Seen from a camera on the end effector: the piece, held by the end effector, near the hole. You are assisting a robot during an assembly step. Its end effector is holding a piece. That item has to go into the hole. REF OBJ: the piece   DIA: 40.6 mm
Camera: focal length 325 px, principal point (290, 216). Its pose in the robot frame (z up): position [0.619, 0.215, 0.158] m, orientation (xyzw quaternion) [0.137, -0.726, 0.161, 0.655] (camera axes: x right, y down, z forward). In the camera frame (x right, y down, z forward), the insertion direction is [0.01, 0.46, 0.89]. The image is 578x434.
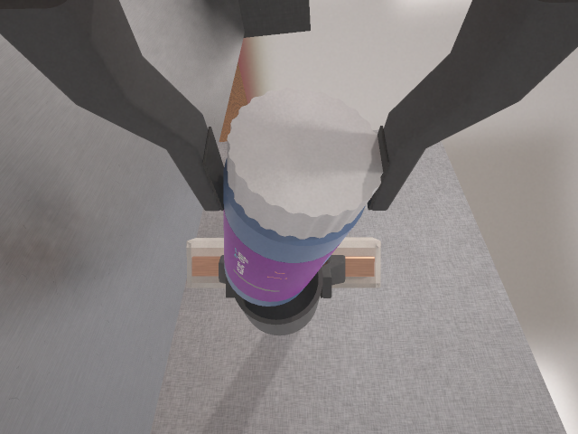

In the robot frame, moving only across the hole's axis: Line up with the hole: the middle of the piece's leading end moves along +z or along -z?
+z

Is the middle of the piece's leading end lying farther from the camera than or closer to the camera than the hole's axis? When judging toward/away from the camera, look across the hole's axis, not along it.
farther

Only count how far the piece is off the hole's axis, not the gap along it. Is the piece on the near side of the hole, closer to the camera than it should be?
No

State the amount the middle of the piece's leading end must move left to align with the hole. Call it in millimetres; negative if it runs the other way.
-3.1

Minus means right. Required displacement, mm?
-3.1 mm

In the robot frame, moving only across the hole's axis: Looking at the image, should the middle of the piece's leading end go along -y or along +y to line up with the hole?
+y

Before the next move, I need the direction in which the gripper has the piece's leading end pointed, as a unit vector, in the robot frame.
[-0.96, 0.05, -0.28]

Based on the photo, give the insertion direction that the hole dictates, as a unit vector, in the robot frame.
[-0.99, 0.05, -0.09]

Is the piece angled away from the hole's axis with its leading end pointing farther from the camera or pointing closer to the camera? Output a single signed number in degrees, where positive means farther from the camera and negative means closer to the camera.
+2.4

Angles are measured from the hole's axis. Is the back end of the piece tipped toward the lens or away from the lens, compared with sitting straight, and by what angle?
Toward the lens, 2.4°

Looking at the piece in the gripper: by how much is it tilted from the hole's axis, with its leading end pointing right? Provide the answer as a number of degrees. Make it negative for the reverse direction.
-10.6

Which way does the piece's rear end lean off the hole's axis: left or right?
right

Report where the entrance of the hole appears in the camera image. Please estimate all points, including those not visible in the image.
(277, 277)

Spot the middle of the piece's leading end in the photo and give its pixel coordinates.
(268, 263)

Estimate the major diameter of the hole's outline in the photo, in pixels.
83 px

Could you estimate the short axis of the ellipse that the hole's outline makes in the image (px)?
80 px

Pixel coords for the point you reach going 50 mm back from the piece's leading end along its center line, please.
(284, 215)

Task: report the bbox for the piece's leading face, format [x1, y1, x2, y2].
[228, 228, 305, 302]

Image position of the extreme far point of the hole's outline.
(269, 240)

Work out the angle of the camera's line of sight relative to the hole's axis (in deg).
17.3 deg

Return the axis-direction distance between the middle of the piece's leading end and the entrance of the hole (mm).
14.4 mm

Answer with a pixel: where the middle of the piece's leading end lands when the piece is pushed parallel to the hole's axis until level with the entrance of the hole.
(270, 273)

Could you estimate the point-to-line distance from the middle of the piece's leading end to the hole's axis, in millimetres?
4.2 mm
